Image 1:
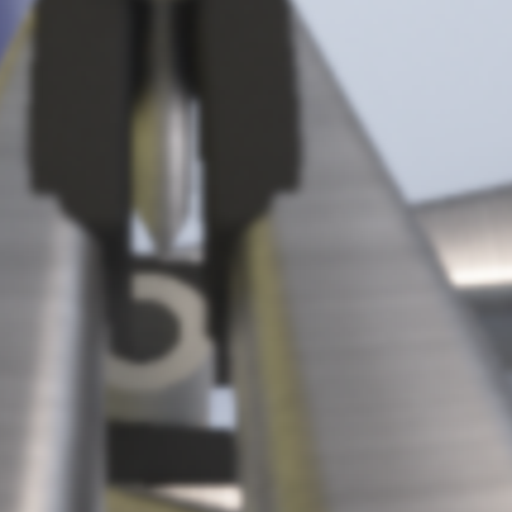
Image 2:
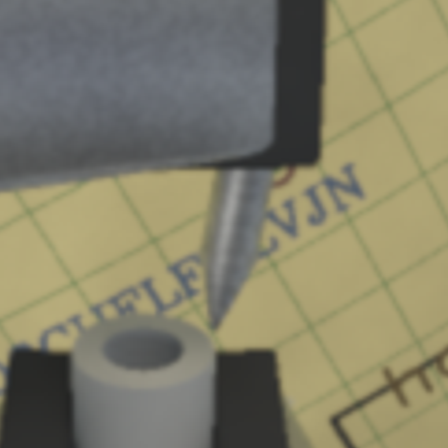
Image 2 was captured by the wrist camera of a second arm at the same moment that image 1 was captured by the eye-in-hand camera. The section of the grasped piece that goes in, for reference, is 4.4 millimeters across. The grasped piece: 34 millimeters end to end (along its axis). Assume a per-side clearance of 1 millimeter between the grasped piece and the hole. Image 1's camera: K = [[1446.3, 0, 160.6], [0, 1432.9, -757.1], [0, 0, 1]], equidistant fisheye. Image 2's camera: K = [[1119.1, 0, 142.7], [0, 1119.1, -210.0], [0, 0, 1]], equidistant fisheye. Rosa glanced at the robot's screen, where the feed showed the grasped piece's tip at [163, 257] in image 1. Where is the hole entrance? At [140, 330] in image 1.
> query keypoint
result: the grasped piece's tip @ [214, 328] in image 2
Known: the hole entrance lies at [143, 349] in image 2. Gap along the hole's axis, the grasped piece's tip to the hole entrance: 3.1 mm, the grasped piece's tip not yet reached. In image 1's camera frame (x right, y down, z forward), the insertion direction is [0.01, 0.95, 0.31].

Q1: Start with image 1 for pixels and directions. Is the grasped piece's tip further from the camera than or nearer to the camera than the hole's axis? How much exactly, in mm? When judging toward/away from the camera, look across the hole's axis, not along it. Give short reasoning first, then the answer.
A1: Image 1: tip at [163, 257], hole at [140, 330]
Image 2: tip at [214, 328], hole at [143, 349]
Let g be the gap along the axis, d the offset away from image 1's camera, and s the offset to the right in image 1
s ≈ 2.0 mm
In image 1 it looks 6.2 mm out along the axis: 0.48 g + 0.88 d - 0.01 s = 6.2
In image 2 it looks 1.6 mm out along the axis: 0.84 g + 0.01 d - 0.55 s = 1.6
Solving: g = 3.2 mm, d = 5.3 mm
Answer: Further, 5.3 mm
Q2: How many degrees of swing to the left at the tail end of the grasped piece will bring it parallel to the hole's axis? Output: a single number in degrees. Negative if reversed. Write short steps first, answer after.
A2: Tip at [163, 257]
20 mm back along its center line: [163, 89]
If it were straight, that would be at [160, 117]
The difference has a component of 3.9 px to the right
At about 14.36 px/mm, that's 3.9 / 14.36 = 0.3 mm
Its tail end leans asin(0.3 / 20) = 1° that way, so its tip points to the left
Answer: 1
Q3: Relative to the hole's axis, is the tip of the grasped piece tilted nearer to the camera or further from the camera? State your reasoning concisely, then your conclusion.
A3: If it were straight, the grasped piece would be seen about 31° from end-on
It's seen about 39° from end-on
Its tail end leans 39 - 31 = 8° further from the camera, so its tip points nearer to the camera
Answer: Nearer
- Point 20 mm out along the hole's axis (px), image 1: [134, 201]
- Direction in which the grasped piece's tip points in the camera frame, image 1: [0.00, 0.98, 0.18]
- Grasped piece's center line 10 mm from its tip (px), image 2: [236, 217]
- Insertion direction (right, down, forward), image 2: [0.00, 1.00, 0.08]
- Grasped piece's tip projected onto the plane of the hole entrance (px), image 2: [213, 360]
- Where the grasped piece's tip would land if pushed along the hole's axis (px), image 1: [163, 275]
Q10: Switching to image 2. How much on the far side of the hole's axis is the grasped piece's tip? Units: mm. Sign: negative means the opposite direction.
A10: -1.7
